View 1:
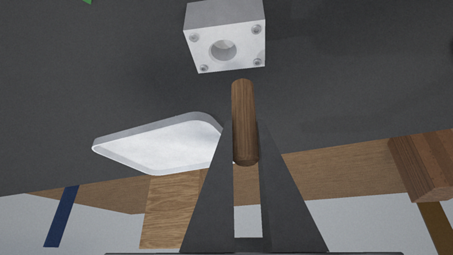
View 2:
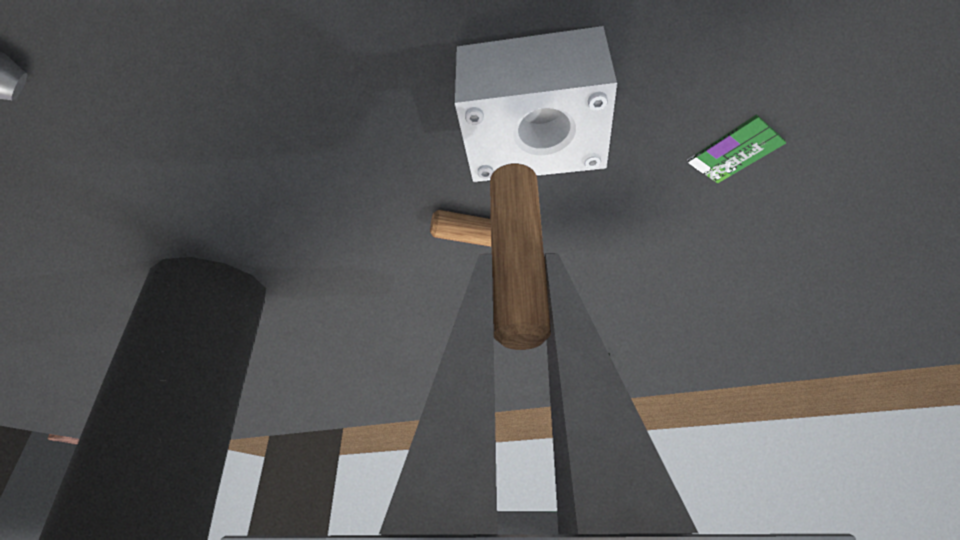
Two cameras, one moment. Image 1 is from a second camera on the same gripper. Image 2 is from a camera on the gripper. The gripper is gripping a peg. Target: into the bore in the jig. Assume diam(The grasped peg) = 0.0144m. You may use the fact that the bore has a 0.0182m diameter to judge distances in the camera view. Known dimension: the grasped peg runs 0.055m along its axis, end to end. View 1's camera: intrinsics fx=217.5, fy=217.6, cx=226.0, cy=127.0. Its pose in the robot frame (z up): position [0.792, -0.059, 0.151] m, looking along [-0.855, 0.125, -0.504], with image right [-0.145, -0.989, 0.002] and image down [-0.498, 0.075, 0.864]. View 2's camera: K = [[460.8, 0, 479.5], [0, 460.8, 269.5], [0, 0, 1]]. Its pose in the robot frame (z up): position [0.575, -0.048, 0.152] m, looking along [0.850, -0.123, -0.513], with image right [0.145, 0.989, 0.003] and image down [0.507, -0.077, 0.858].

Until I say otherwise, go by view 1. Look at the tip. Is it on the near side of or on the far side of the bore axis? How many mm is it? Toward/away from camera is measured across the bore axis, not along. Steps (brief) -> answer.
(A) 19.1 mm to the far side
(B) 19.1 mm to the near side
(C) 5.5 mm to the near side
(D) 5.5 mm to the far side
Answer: View 1: tip at x=242, y=83, bore at x=223, y=52
View 2: tip at x=513, y=174, bore at x=544, y=132
Let g be the gap along the axis, d the offset away from view 1's camera, and s the offset to the right in view 1
s ≈ 11.9 mm
In view 1 it looks 19.3 mm out along the axis: 0.65 g + 0.76 d - 0.04 s = 19.3
In view 2 it looks 11.0 mm out along the axis: 0.68 g - 0.72 d - 0.11 s = 11.0
Solving: g = 24.0 mm, d = 5.5 mm
Answer: D
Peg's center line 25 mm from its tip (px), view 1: x=243, y=115
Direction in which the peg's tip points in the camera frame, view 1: [0.00, -0.87, 0.50]
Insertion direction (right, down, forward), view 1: [0.00, -0.86, 0.50]
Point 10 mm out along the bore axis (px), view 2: x=546, y=153
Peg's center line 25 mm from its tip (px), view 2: x=516, y=241
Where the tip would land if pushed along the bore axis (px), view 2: x=510, y=121
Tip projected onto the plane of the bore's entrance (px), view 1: x=240, y=58
